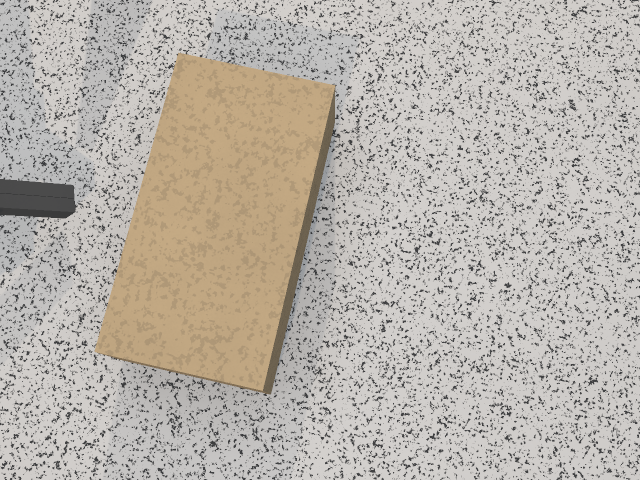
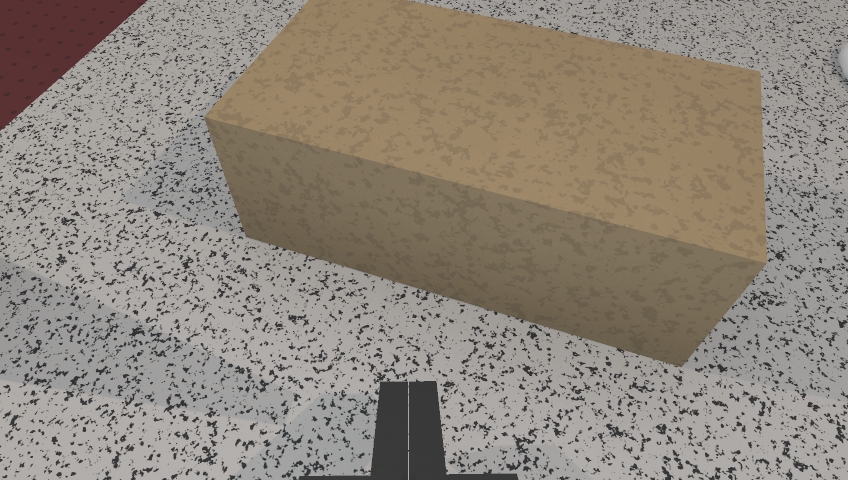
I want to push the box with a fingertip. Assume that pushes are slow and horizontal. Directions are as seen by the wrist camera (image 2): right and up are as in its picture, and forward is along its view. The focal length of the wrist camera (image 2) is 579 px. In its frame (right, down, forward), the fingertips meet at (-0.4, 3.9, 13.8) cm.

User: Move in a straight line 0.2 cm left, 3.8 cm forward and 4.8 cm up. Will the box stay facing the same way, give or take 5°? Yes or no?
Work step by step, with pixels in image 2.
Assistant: The push goes from (408, 403) to (406, 210).
In image 2, it goes mostly up.
The center of mass is at (487, 159). Projected to the push's height, it's at (484, 182).
The push's line passes left of the center of mass.
Pushing up, left of the center of mass, turns it clockwise.
Answer: No

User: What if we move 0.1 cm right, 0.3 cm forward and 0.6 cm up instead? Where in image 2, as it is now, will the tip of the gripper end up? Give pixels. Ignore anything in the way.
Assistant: (411, 375)

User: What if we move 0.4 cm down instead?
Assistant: (408, 420)

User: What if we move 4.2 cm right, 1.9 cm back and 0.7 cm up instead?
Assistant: (613, 393)
